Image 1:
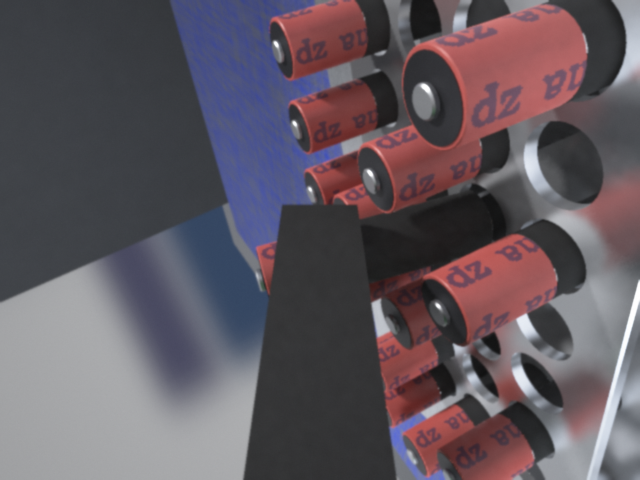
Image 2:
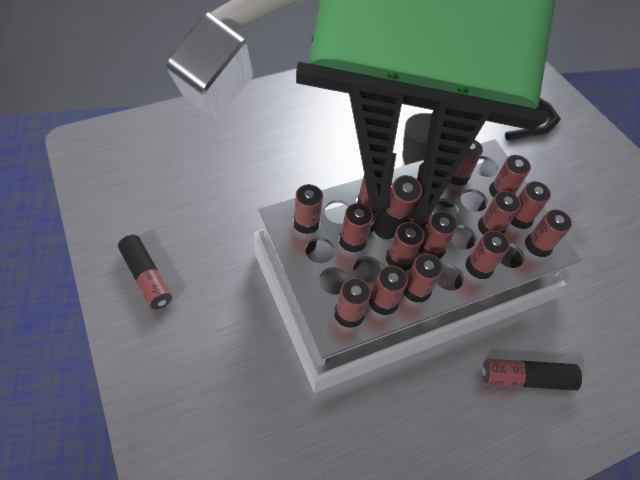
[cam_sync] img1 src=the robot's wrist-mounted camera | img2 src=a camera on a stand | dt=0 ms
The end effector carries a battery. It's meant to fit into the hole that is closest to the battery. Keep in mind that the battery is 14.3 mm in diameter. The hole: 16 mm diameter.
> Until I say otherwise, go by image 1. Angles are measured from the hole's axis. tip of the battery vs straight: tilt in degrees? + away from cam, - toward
-5.7°
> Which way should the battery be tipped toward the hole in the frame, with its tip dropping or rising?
rising
